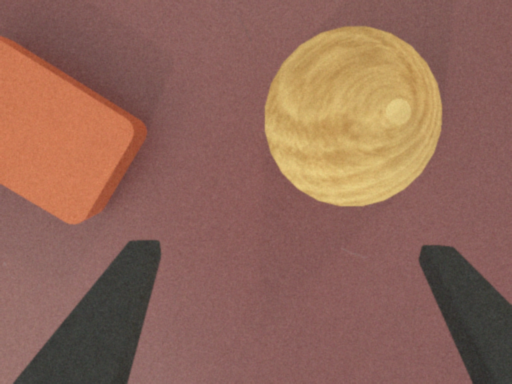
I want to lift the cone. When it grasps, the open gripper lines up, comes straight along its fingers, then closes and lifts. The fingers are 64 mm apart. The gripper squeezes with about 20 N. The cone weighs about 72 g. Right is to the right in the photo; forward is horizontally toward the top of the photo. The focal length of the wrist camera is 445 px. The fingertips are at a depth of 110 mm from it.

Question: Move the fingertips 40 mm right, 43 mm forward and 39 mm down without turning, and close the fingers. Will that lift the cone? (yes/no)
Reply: no
